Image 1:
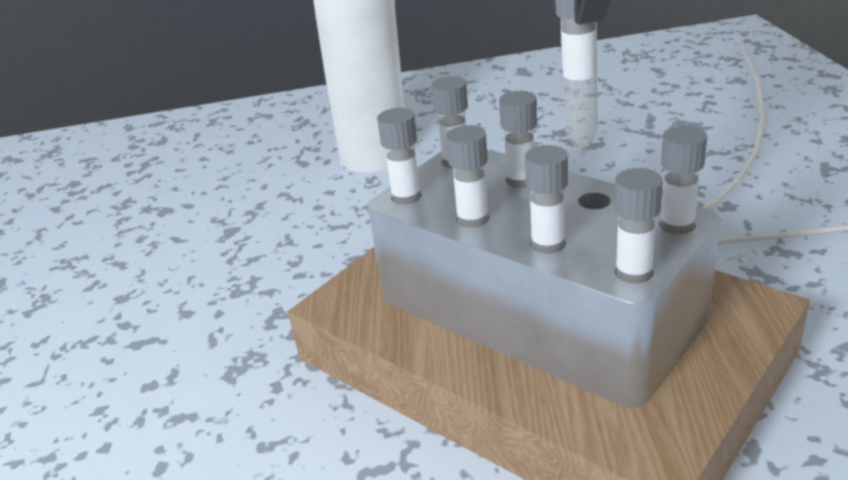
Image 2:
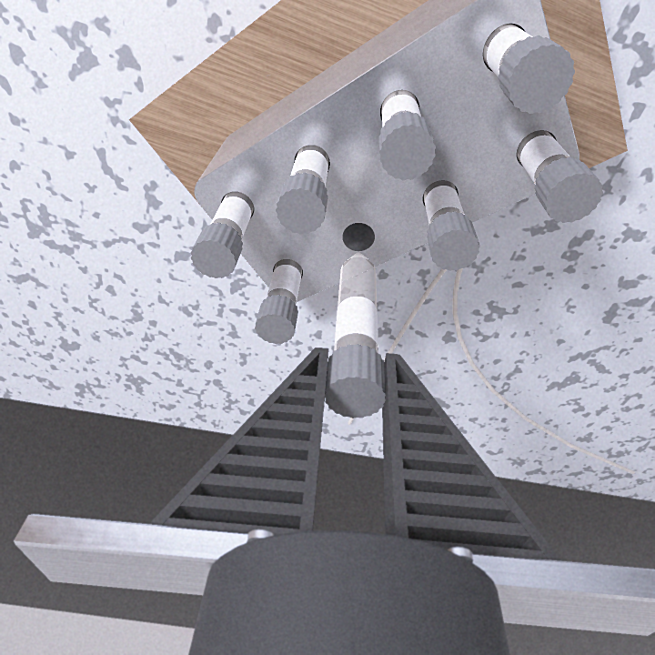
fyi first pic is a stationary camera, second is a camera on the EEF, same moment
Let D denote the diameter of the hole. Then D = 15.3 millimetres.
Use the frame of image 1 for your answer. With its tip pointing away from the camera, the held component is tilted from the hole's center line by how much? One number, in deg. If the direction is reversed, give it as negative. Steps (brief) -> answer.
Tip at (582, 154)
50 mm back along its center line: (579, 47)
If it were straight, that would be at (583, 46)
The difference has a component of 0.9 px closer to the camera
At about 0.9 px/mm, that's 0.9 / 0.9 = 1.0 mm
Its tail end leans asin(1.0 / 50) = 1° that way, so its tip points farther from the camera
Final answer: 1
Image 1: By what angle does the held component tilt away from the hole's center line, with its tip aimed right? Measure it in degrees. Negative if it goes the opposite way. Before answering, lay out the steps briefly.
Tip at (582, 154)
50 mm back along its center line: (579, 47)
If it were straight, that would be at (583, 46)
The difference has a component of 3.9 px left
At about 2.48 px/mm, that's 3.9 / 2.48 = 1.6 mm
Its tail end leans asin(1.6 / 50) = 2° that way, so its tip points right
Final answer: 2
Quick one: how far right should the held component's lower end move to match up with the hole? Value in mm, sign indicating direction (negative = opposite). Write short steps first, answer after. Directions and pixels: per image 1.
Tip at (582, 154), hole at (594, 200)
Gap along the axis ≈ 26.4 mm
Pushed straight in, it lands at (581, 204)
Its miss has a component of 12.5 px left
Scale that way ≈ 2.19 px/mm
Offset = 12.5 / 2.19 = 5.7 mm
Final answer: 5.7
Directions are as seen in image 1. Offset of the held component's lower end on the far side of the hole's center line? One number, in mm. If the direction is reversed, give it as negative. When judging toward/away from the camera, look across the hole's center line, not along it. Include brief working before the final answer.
Image 1: tip at (582, 154), hole at (594, 200)
Image 2: tip at (358, 256), hole at (358, 237)
Let g be the gap along the axis, d the offset away from image 1's camera, and s the offset to the right in image 1
s ≈ -5.7 mm
In image 1 it looks 20.8 mm out along the axis: 0.85 g + 0.52 d = 20.8
In image 2 it looks 0.2 mm across the axis (right is positive): 0.86 d - 0.51 s = 0.2
Solving: g = 26.4 mm, d = -3.1 mm
Final answer: -3.1
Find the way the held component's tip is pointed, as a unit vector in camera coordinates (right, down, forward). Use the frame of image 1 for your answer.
[0.14, 0.81, 0.57]
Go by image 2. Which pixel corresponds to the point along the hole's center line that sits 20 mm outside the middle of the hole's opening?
(357, 260)
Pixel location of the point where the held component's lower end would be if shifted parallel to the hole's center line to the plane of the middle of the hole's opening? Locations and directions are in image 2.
(359, 224)
